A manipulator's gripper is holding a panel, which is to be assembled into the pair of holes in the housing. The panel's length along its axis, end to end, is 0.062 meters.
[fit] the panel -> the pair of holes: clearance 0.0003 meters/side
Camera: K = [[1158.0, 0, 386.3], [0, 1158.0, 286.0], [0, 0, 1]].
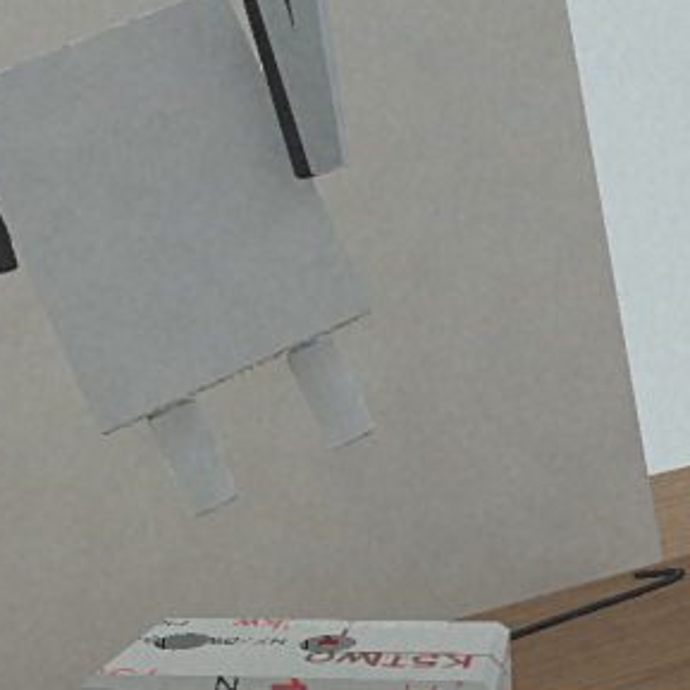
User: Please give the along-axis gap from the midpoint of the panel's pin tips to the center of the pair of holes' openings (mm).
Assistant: 22.1 mm
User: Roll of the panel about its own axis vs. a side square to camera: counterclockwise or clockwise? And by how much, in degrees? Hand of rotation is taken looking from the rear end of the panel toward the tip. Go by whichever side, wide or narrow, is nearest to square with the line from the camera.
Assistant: counterclockwise, 3°
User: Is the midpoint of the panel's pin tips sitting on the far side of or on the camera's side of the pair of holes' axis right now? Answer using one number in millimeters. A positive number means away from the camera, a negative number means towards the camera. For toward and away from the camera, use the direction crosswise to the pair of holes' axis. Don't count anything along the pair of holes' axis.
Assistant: -1.3
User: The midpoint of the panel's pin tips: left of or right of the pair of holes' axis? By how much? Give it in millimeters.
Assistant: right, 4.8 mm
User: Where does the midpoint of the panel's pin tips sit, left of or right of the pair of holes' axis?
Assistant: right
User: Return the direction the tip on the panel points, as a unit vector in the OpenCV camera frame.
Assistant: [0.42, 0.91, -0.03]
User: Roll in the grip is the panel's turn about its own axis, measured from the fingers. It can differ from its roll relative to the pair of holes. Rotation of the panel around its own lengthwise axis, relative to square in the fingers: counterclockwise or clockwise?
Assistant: counterclockwise
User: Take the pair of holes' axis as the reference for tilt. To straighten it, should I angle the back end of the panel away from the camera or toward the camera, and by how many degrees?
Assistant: Toward the camera, 4 degrees
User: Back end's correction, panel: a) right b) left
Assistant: a
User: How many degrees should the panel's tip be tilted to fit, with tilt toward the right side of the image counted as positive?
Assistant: -23°
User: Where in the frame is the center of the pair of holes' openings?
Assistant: x=254, y=642
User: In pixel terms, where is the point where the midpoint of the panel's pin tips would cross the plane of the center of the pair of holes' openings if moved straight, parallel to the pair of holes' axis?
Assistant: x=291, y=642
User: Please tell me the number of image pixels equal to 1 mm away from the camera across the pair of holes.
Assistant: 2.2
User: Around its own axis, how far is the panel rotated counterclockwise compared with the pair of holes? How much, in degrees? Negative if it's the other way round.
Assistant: 20
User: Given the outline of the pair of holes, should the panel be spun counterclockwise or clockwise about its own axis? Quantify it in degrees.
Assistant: clockwise, 20°
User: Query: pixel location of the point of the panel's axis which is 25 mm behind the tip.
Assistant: x=206, y=302
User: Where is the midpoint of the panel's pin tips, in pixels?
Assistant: x=285, y=474
